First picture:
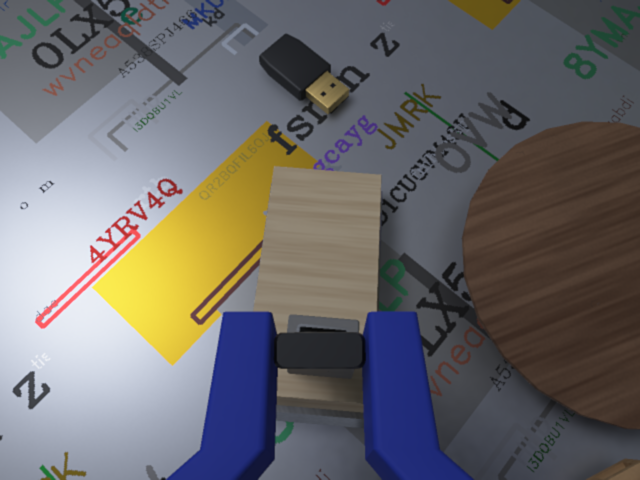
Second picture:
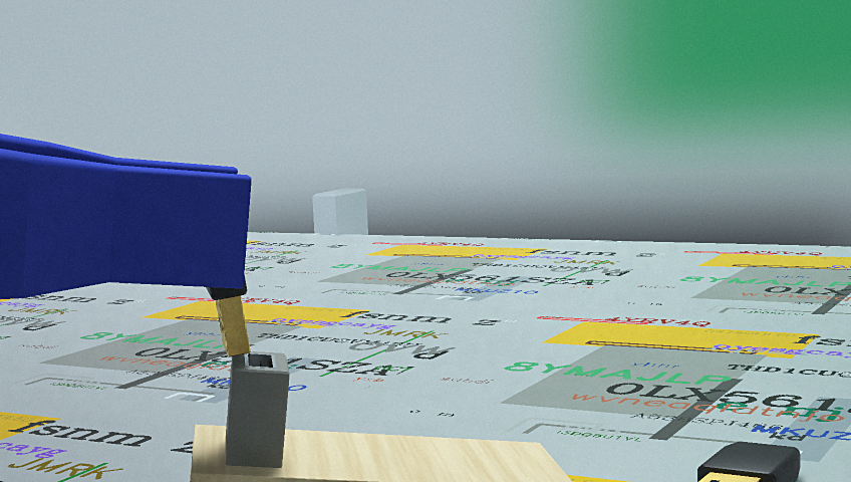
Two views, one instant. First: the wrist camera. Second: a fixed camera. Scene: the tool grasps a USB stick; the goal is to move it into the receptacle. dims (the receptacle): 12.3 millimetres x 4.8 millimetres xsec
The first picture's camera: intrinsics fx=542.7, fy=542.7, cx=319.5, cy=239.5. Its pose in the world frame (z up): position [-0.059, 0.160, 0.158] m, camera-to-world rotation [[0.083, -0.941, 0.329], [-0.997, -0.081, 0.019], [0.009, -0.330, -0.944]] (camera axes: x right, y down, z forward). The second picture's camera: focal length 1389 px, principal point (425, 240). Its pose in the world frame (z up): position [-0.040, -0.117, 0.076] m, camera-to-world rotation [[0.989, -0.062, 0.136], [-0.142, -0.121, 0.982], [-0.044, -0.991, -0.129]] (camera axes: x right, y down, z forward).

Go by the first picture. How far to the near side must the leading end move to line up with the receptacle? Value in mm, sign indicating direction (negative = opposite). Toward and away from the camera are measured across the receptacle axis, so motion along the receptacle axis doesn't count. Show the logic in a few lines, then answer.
The first picture: leading end at (320, 353), receptacle at (322, 337)
The second picture: leading end at (236, 350), receptacle at (260, 360)
Let g be the gap along the axis, d the offset away from the first picture's camera, and s the offset to the right in the first picture
s ≈ -0.2 mm
In the first picture it looks -4.1 mm out along the axis: 0.29 g + 0.96 d = -4.1
In the second picture it looks 1.8 mm out along the axis: 0.98 g + 0.01 d - 0.2 s = 1.8
Solving: g = 1.8 mm, d = -4.8 mm
=> -4.8

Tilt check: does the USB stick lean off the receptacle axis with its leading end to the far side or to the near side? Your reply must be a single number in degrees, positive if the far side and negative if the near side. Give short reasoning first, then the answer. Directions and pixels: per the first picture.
If it were straight, the USB stick would be seen about 15° from end-on
It's seen about 1° from end-on
Its rear end leans 15 - 1 = 14° to the near side, so its leading end points to the far side
=> 14

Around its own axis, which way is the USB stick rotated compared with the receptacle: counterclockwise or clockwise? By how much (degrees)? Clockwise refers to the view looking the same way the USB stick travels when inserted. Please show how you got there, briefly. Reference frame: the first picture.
Across its leading end, its midline runs from (296, 353) to (344, 353)
Matched to the receptacle, that would run from (296, 351) to (344, 355)
So it's rolled about 5° counterclockwise
=> 5 deg counterclockwise

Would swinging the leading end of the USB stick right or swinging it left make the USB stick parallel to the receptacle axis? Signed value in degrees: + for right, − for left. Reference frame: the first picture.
0
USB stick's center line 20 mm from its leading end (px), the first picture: (320, 351)
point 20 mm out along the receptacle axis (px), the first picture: (324, 310)
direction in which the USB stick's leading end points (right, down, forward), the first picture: [0.01, 0.22, 0.97]
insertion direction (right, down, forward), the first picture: [-0.02, 0.45, 0.89]
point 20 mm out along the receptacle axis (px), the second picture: (268, 262)
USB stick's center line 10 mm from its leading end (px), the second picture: (228, 301)
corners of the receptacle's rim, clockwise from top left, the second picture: (247, 353), (271, 355), (273, 367), (248, 366)
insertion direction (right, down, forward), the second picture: [-0.09, 0.99, 0.11]
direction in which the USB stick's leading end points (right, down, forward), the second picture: [0.15, 0.98, 0.14]
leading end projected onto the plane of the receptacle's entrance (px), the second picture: (236, 359)
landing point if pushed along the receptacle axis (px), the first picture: (320, 355)
